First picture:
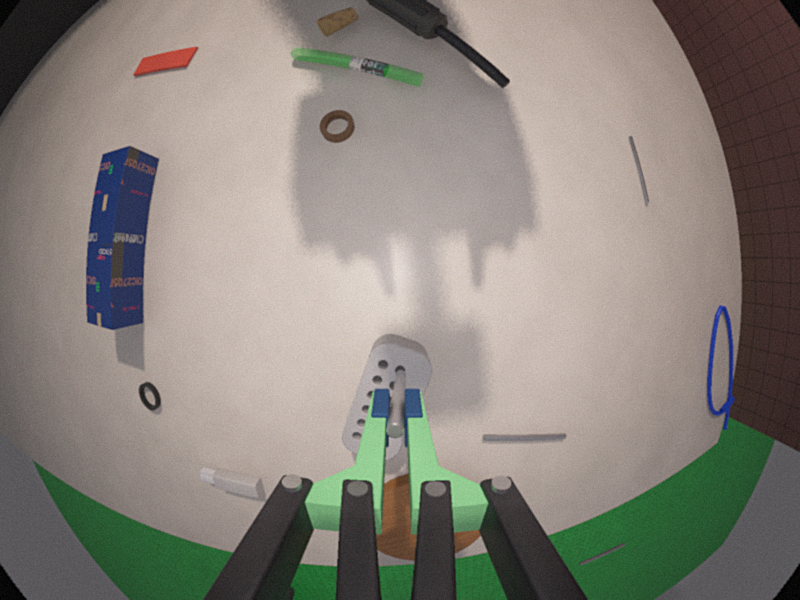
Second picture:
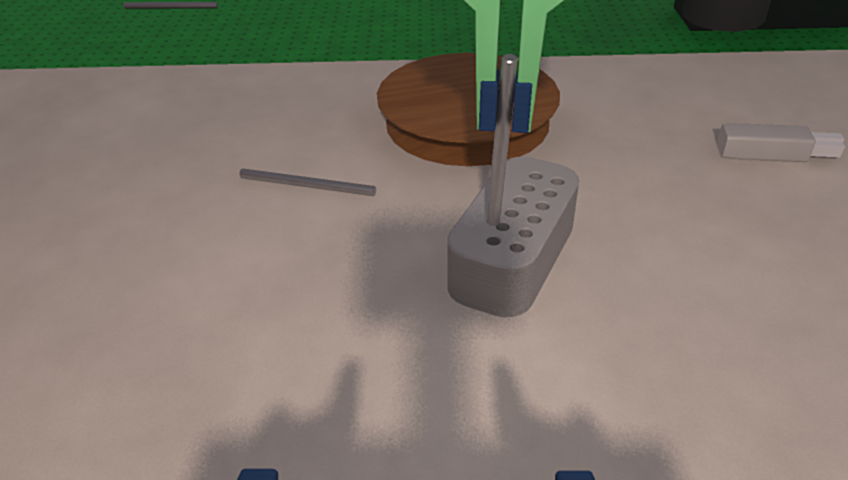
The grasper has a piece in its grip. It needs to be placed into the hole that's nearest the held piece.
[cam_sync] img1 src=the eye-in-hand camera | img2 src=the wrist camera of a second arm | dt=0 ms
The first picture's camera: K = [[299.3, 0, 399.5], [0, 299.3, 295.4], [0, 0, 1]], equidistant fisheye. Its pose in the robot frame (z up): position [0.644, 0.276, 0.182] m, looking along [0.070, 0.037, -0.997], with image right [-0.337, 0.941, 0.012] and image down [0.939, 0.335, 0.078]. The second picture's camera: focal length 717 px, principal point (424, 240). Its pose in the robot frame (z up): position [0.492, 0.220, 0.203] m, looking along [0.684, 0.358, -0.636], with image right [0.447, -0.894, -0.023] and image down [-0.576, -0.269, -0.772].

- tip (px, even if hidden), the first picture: (400, 374)
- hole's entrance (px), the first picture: (399, 370)
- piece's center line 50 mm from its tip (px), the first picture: (397, 407)
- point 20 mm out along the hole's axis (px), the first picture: (400, 383)
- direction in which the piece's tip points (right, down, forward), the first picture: [0.03, 0.02, 1.00]
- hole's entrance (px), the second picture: (493, 240)
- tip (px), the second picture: (493, 222)
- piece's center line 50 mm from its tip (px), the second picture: (504, 112)
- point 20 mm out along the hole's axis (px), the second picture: (495, 198)
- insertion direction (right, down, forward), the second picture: [0.02, 0.77, 0.64]
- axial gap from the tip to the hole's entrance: 9.7 mm
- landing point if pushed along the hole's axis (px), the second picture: (492, 242)
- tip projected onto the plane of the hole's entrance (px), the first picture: (400, 368)
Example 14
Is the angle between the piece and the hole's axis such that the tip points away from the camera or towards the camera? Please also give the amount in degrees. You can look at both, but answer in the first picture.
away, 6°
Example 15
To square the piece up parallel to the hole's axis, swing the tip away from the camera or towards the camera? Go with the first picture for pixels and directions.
towards
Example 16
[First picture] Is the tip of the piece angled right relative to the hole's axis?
yes
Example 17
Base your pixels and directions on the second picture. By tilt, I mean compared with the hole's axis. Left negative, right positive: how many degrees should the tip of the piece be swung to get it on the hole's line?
2°
